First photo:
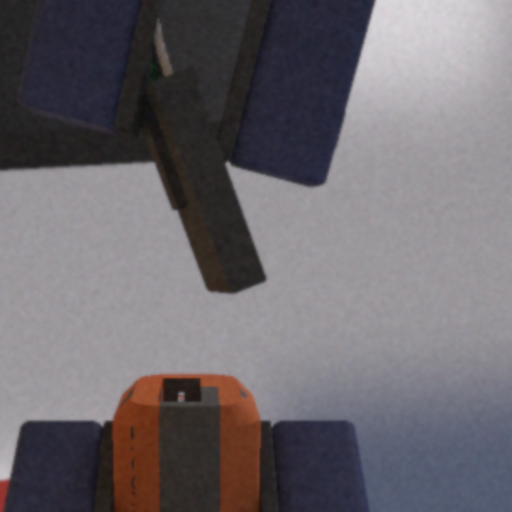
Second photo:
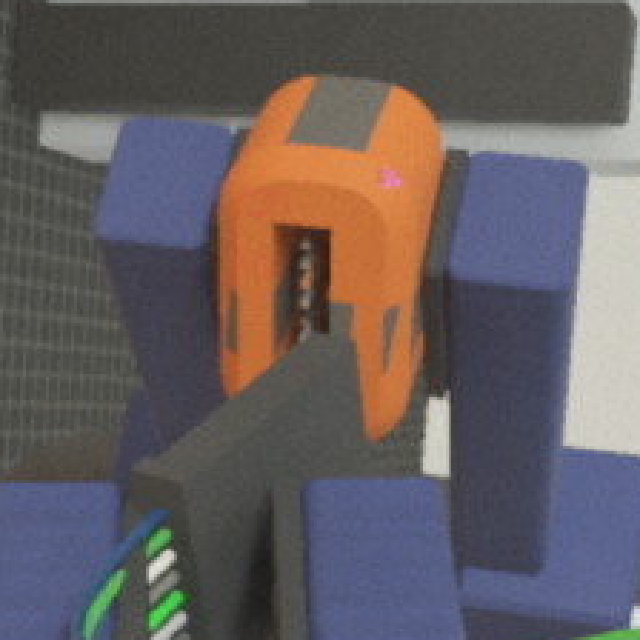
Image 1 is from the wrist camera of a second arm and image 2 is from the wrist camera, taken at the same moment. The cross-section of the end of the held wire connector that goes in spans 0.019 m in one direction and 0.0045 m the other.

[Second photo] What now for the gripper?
Swing the held wire connector's back end 20° right and 6° to the near side, pivoting on its leading end. Roll it 9° clockwise, as seen from its back end. Shift the held wire connector 7.3 mm left. Then guide it straight in.

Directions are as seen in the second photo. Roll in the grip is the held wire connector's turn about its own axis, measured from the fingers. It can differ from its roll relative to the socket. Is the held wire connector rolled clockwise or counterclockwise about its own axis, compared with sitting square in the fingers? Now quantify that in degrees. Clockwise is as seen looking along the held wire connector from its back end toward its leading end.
9° counterclockwise
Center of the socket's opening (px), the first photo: (180, 389)
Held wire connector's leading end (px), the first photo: (235, 287)
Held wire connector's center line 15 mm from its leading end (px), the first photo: (192, 169)
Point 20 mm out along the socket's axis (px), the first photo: (179, 229)
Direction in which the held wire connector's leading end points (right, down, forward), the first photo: [0.36, 0.91, 0.22]
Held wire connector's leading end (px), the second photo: (346, 432)
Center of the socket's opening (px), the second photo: (301, 321)
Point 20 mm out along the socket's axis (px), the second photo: (248, 447)
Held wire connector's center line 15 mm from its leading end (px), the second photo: (247, 521)
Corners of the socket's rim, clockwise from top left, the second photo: (273, 221), (332, 228), (327, 414), (272, 407)
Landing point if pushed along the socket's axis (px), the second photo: (375, 351)
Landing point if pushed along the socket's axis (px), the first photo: (235, 391)
